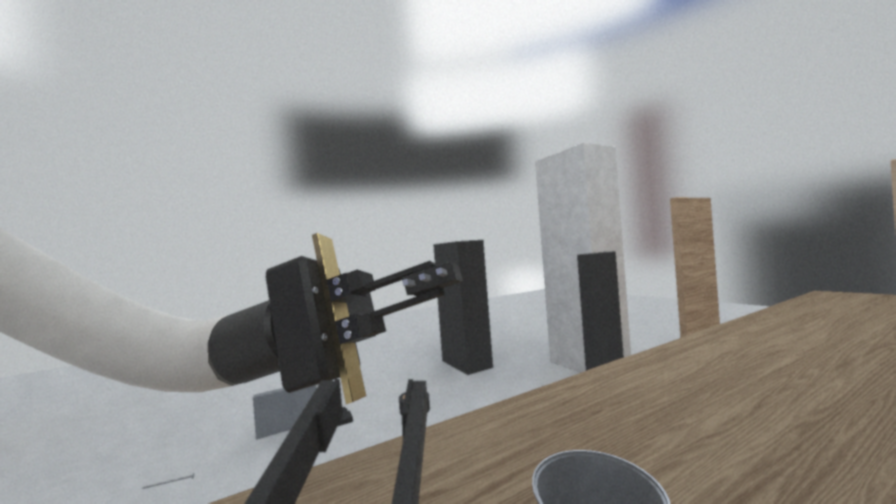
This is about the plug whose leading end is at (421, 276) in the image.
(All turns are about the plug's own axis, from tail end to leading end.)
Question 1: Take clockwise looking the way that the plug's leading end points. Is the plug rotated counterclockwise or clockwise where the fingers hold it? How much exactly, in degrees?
2 degrees counterclockwise

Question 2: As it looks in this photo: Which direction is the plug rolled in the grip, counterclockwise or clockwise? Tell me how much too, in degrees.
2 degrees clockwise

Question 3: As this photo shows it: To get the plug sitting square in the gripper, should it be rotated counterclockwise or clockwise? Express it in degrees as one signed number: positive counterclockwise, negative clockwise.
2
